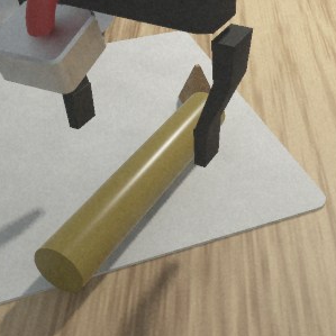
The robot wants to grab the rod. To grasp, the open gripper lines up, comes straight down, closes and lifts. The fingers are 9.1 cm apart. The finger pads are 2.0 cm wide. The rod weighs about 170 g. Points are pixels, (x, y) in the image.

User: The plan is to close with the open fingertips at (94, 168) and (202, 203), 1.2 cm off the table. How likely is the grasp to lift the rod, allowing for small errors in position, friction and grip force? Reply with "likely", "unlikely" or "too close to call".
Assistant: likely
